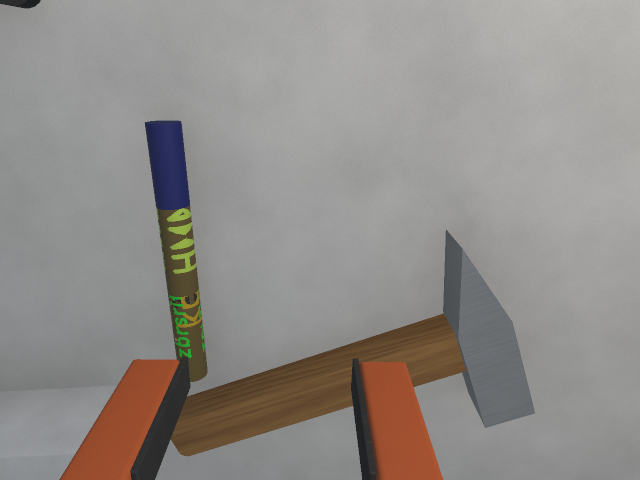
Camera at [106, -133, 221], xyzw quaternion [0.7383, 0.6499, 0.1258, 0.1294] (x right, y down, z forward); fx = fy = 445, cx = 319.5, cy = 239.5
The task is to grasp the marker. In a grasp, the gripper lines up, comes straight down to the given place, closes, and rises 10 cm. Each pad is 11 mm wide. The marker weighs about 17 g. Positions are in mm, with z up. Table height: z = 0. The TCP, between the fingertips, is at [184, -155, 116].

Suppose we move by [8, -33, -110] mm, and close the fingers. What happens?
A finger hits the marker on the way in.

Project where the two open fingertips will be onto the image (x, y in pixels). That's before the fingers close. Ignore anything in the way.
[184, 258] and [272, 259]

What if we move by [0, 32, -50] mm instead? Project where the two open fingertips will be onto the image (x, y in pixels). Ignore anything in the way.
[303, 280] and [422, 282]

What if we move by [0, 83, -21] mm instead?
[459, 301] and [600, 303]
